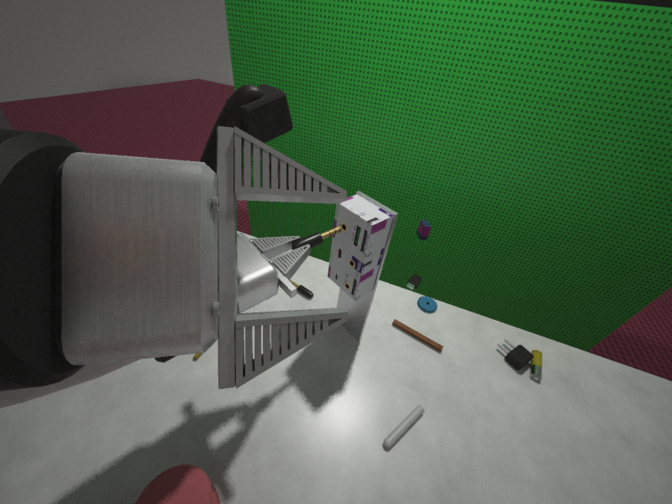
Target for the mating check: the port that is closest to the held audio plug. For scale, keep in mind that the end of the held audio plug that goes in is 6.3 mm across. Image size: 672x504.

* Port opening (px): [344, 227]
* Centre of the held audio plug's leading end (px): [340, 228]
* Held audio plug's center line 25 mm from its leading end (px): [322, 236]
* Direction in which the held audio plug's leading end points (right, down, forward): [0.74, -0.37, 0.56]
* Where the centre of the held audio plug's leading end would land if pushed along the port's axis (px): [344, 227]
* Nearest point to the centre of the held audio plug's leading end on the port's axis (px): [340, 228]
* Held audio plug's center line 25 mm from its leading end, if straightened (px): [322, 236]
